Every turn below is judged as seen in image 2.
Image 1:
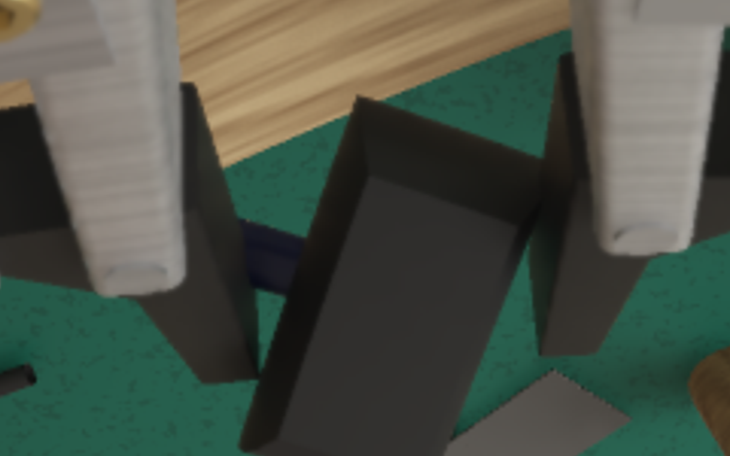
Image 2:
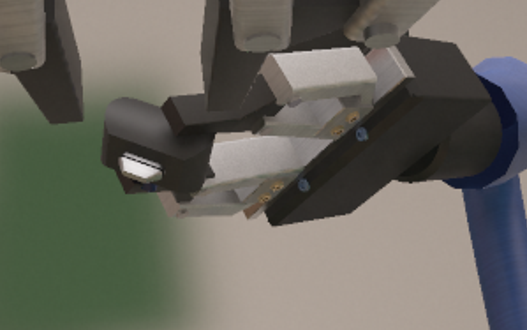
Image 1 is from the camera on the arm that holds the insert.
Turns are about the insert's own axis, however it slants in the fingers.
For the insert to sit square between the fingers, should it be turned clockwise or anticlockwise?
clockwise

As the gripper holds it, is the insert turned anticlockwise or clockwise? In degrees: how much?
24° anticlockwise

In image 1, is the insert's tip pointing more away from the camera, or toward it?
away
